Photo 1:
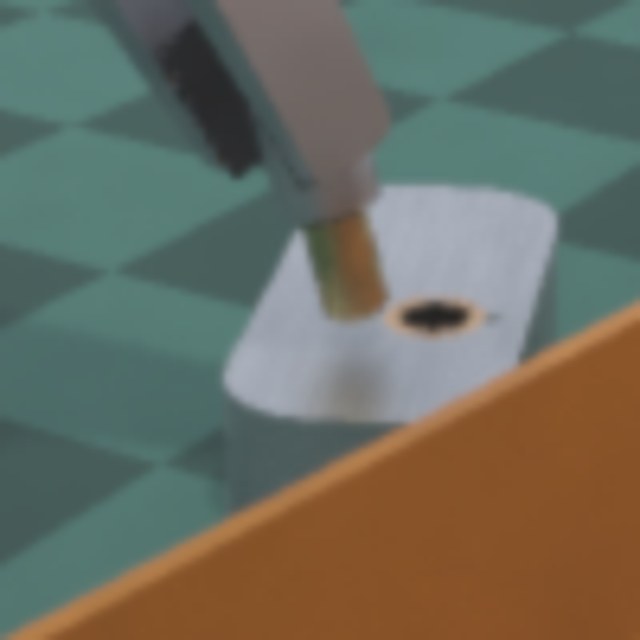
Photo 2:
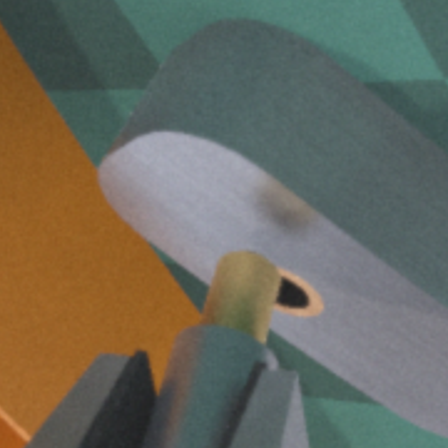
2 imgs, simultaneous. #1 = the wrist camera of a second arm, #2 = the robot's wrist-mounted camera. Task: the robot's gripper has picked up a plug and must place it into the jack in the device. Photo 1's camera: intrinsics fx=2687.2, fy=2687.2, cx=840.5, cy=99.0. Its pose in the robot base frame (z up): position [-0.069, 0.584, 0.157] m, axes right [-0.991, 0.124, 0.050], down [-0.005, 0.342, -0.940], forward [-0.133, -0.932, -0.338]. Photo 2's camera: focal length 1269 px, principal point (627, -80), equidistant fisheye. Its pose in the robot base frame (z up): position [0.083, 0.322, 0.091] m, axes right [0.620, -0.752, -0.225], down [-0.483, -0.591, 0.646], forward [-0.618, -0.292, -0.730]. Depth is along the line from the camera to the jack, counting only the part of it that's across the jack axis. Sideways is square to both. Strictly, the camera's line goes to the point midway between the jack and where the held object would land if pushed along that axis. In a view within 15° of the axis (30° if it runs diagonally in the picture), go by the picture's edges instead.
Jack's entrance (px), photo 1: (434, 316)
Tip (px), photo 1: (359, 314)
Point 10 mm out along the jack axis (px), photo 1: (434, 241)
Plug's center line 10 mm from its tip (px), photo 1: (339, 236)
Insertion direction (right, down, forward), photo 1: [-0.05, 0.94, 0.34]
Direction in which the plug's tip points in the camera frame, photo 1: [0.19, 0.94, 0.28]
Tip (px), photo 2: (250, 265)
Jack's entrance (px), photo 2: (279, 290)
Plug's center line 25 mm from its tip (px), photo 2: (204, 436)
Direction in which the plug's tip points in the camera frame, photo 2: [0.01, -0.57, 0.82]
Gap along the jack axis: 4 mm
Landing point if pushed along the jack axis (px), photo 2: (262, 242)
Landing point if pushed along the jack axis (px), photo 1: (359, 341)
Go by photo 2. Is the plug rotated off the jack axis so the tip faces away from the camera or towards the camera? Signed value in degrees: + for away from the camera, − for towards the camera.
11.5
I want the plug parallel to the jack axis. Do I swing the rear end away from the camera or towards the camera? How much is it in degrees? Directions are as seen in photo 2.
Away, 11.5°
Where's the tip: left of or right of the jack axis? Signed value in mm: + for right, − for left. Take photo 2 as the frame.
-5
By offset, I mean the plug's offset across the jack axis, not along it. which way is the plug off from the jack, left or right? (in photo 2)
left
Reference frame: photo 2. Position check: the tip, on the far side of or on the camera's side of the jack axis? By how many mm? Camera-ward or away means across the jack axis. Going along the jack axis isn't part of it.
Camera's side, 10 mm
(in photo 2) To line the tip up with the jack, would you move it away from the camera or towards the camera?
Away
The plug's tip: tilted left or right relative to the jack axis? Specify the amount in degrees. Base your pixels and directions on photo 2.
Left, 8.1°
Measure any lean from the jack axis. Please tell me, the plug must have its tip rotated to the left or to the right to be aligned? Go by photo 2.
To the right.
